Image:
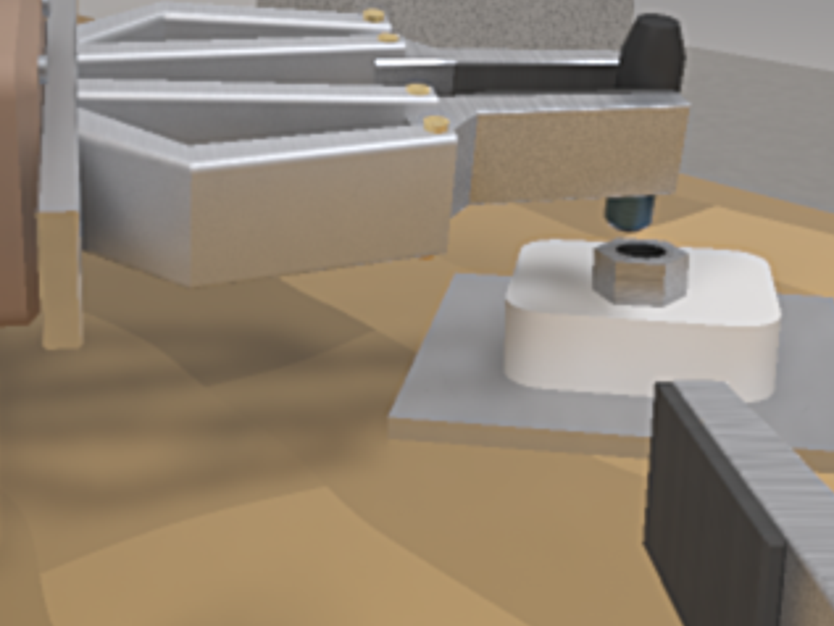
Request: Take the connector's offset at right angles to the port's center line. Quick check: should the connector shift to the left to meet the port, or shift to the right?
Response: It should shift to the right.
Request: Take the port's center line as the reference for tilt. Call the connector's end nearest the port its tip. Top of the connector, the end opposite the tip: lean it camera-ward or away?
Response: Away
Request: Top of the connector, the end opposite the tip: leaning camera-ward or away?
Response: Camera-ward
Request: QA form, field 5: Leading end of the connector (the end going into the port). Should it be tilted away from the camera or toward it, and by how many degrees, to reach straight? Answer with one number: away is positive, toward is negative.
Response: -10°
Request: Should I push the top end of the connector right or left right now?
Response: Left
